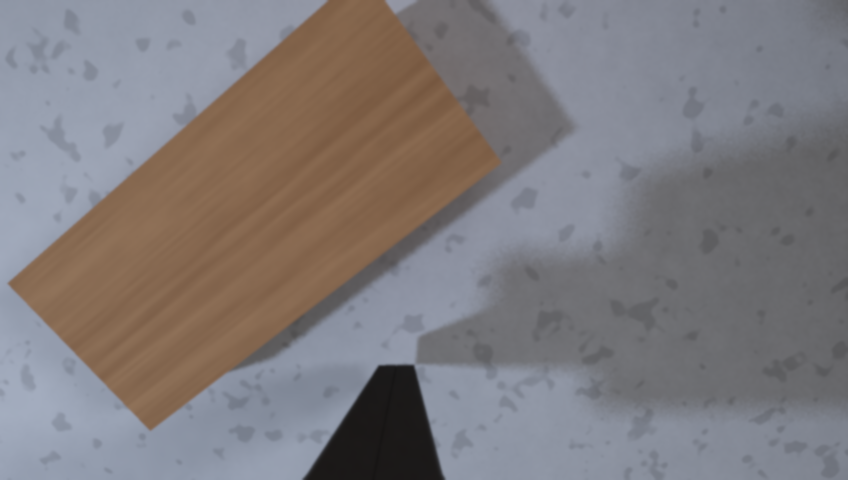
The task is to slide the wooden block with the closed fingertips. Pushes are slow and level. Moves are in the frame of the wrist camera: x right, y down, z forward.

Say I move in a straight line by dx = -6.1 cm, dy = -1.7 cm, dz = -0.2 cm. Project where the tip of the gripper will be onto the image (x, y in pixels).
(178, 317)

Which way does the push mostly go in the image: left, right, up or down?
left

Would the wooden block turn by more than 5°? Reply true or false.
true
